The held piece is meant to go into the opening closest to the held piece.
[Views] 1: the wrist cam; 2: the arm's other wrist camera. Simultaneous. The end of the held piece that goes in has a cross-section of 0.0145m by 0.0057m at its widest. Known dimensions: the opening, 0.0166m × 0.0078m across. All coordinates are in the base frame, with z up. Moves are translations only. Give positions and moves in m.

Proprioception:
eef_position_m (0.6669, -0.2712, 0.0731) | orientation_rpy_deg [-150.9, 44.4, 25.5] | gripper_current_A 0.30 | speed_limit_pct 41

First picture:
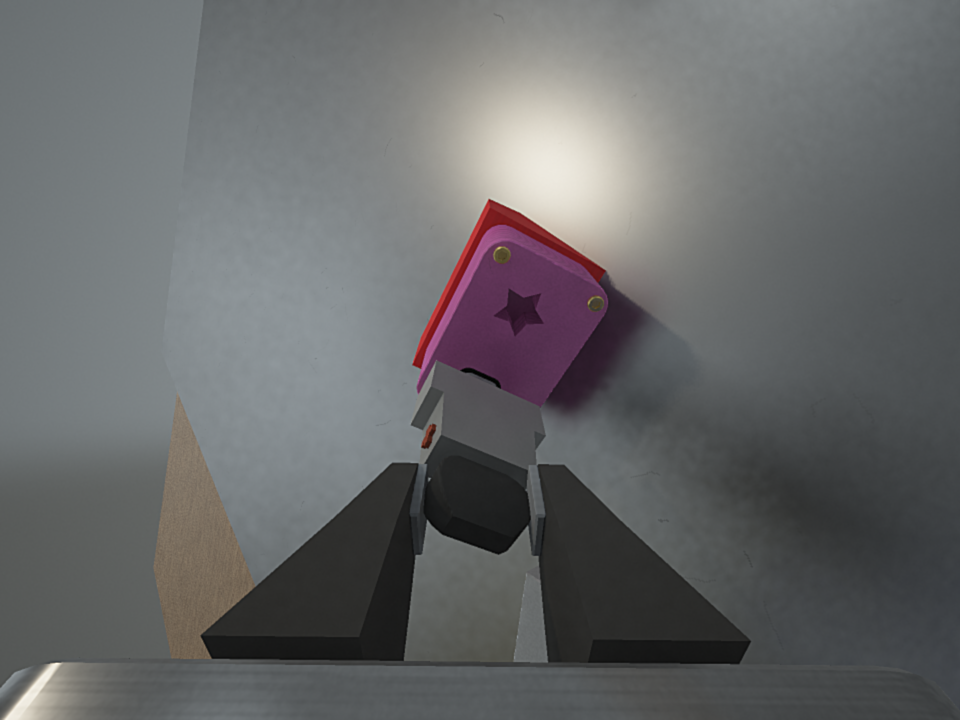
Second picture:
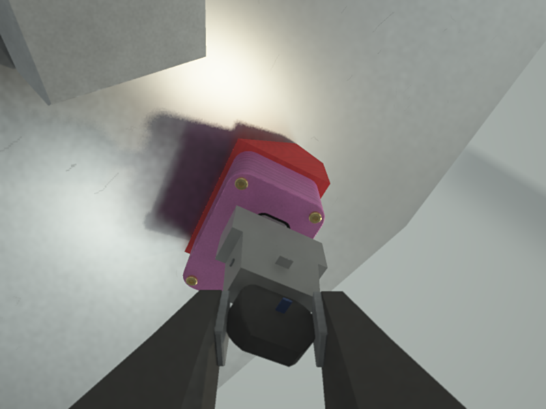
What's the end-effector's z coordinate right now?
0.0731
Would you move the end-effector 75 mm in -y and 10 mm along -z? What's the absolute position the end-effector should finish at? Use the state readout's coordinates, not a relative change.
(0.6669, -0.3462, 0.0631)
